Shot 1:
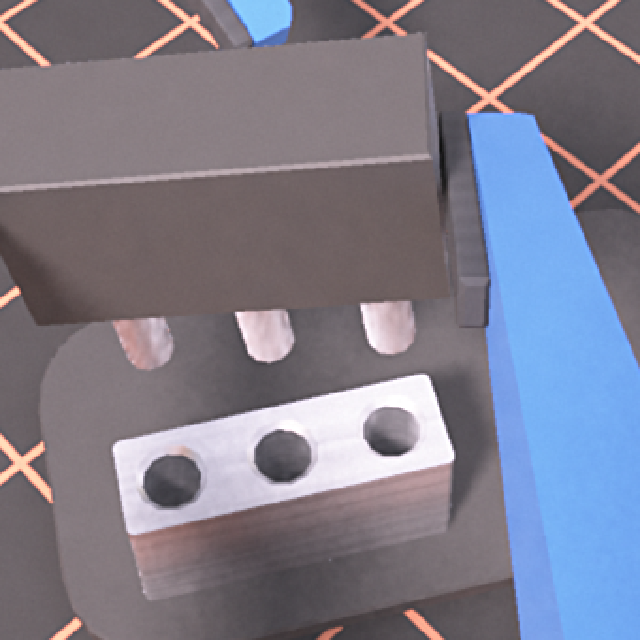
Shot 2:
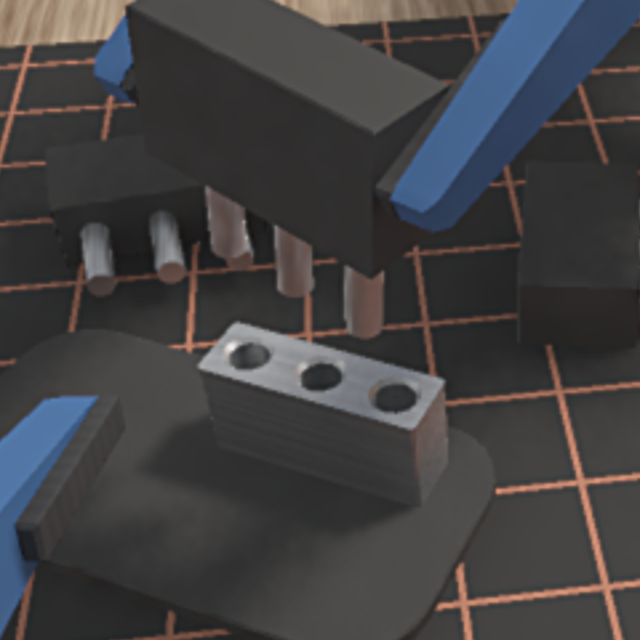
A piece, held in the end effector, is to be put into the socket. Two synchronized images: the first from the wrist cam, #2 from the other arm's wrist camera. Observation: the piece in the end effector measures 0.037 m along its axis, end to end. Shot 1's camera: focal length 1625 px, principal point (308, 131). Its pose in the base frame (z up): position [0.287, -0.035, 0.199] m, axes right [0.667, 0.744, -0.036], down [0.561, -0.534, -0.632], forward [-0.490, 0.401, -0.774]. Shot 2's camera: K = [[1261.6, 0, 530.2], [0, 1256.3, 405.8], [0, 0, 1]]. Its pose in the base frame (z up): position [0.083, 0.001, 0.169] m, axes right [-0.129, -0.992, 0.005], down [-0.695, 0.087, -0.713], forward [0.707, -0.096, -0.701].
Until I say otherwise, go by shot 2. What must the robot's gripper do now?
Tilt the piece's back end 5° left and 3° to the far side, pivoting on its bottom. Roll it 13° counterclockwise, as seen from its back end. Move the piece 0.0016 m right and 0.0019 m to the far side. Then push it straight in.
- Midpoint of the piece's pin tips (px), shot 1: (270, 340)
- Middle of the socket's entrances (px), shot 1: (282, 452)
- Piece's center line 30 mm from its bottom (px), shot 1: (214, 159)
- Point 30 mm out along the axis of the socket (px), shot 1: (266, 295)
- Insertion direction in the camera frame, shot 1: [0.04, 0.63, 0.77]
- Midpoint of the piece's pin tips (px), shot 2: (295, 285)
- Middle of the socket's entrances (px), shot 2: (320, 373)
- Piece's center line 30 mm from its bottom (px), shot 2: (286, 93)
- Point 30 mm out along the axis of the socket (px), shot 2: (294, 204)
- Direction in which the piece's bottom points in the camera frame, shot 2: [-0.10, 0.68, 0.72]
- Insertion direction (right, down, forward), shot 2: [-0.01, 0.71, 0.70]
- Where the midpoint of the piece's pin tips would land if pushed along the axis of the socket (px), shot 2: (311, 384)
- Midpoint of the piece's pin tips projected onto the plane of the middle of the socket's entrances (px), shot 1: (279, 431)
